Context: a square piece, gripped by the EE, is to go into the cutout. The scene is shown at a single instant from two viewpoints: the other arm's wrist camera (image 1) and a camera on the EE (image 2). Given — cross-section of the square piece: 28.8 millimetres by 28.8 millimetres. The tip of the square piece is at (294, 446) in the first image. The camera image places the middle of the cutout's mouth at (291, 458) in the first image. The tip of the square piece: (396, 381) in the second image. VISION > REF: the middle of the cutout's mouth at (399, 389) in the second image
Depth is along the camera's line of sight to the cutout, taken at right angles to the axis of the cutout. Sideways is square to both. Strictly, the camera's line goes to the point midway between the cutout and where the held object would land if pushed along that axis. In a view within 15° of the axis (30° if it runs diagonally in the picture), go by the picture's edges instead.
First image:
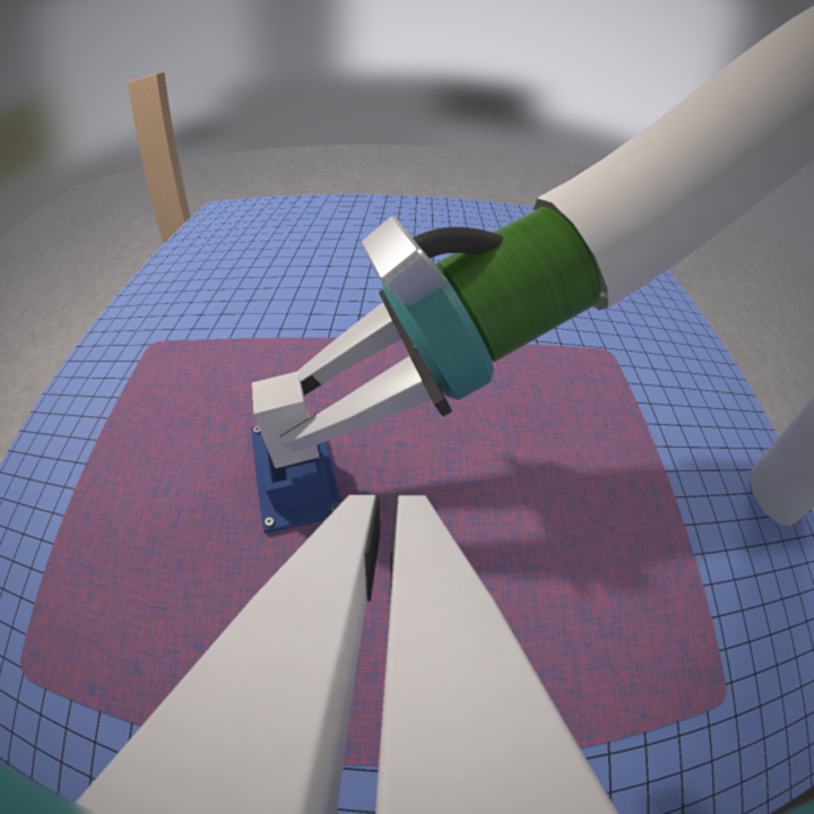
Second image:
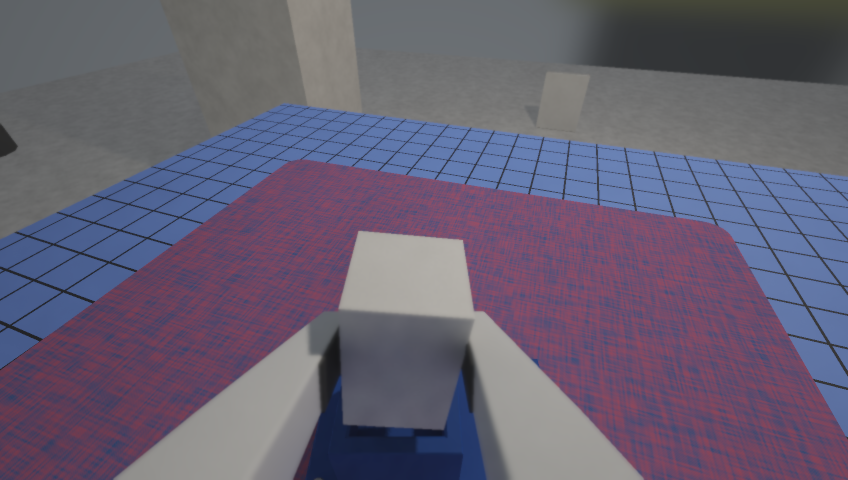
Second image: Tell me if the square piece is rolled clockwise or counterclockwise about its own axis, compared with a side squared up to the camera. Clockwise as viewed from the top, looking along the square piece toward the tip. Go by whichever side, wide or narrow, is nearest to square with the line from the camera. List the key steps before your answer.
Across its tip, its midline runs from (351, 379) to (441, 384)
Square to the camera, that would run from (351, 377) to (441, 386)
So it's rolled about 2° counterclockwise
So: counterclockwise

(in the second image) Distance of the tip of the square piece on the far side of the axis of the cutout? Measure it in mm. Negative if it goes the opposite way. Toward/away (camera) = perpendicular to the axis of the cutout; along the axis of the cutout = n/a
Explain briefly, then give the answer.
The second image: tip at (396, 381), cutout at (399, 389)
The first image: tip at (294, 446), cutout at (291, 458)
Let g be the gap along the axis, d the offset away from the second image's camera, and s the offset to the right in the second image
s ≈ -0.5 mm
In the second image it looks 2.4 mm out along the axis: 0.49 g + 0.87 d = 2.4
In the first image it looks 7.2 mm out along the axis: 0.6 g - 0.02 d + 0.8 s = 7.2
Solving: g = 12.5 mm, d = -4.3 mm
So: -4.3

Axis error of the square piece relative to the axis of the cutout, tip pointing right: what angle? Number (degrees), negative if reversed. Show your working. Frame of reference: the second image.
Tip at (396, 381)
30 mm back along its center line: (404, 317)
If it were straight, that would be at (391, 321)
The difference has a component of 12.8 px right
At about 3.73 px/mm, that's 12.8 / 3.73 = 3.4 mm
Its top leans asin(3.4 / 30) = 7° that way, so its tip points left
So: -7

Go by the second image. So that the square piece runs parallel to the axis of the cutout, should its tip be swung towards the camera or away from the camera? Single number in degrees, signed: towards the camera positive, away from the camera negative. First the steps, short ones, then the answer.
If it were straight, the square piece would be seen about 31° from end-on
It's seen about 33° from end-on
Its top leans 33 - 31 = 2° away from the camera, so its tip points towards the camera
So: -2

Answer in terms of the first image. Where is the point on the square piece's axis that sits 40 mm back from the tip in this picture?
(279, 400)

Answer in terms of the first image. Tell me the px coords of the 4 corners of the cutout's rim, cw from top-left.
(267, 446), (309, 437), (317, 472), (272, 482)

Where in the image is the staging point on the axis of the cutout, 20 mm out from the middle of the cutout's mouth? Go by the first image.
(286, 440)

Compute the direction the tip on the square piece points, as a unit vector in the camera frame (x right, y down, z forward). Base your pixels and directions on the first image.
[0.04, 0.73, 0.69]

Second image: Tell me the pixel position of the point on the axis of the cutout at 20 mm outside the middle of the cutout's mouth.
(396, 356)

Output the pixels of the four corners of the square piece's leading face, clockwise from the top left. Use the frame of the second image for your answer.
(358, 342), (439, 347), (443, 429), (343, 424)

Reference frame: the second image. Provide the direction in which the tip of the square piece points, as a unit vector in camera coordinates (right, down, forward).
[-0.11, 0.81, 0.58]

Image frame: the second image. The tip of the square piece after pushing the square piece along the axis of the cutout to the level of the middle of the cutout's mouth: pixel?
(398, 401)

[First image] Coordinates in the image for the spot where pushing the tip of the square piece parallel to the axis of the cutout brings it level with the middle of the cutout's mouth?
(297, 457)

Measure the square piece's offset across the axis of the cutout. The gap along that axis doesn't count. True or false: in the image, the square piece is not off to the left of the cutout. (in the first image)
True
